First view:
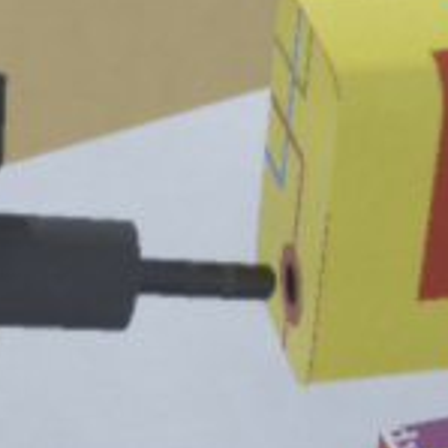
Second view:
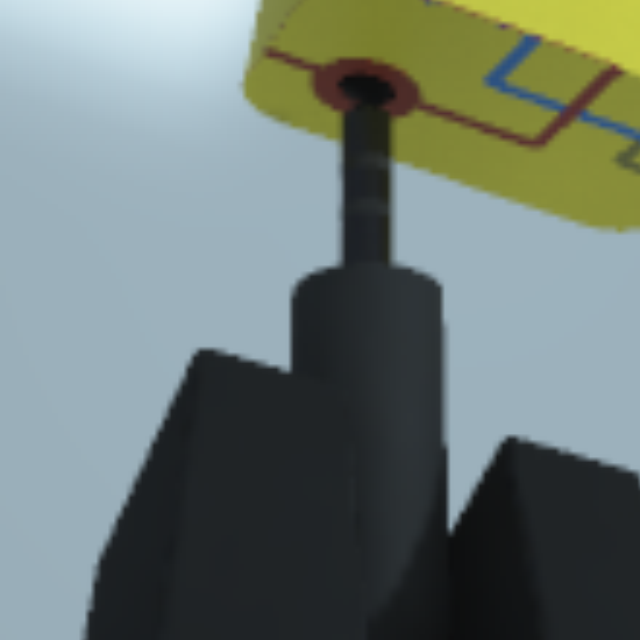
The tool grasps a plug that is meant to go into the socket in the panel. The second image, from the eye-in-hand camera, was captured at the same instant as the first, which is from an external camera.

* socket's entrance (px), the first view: [291, 284]
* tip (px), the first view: [272, 282]
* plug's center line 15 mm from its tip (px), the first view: [115, 275]
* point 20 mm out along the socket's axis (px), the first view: [77, 304]
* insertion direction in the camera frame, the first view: [0.95, -0.02, 0.33]
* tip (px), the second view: [366, 111]
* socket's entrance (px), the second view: [366, 89]
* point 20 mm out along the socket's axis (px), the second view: [322, 345]
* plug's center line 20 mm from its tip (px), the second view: [368, 378]
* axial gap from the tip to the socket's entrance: 1.8 mm
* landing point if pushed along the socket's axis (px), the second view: [370, 89]
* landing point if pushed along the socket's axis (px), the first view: [291, 281]
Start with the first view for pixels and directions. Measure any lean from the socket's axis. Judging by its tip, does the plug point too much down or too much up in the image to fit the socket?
down
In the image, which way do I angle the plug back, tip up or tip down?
Tip up
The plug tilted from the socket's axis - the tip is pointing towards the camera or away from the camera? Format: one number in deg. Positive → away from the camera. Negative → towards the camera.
4.4
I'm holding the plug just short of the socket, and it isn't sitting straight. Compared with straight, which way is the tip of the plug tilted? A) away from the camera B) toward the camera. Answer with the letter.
A
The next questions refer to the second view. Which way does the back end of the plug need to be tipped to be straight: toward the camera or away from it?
The back end needs to be tipped toward the camera.
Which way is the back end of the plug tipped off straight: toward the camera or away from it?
The back end is tipped away from the camera.
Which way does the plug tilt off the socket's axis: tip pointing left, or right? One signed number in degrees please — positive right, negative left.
-8.6
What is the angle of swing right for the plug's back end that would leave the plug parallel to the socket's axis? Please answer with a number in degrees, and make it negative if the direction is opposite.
-8.6
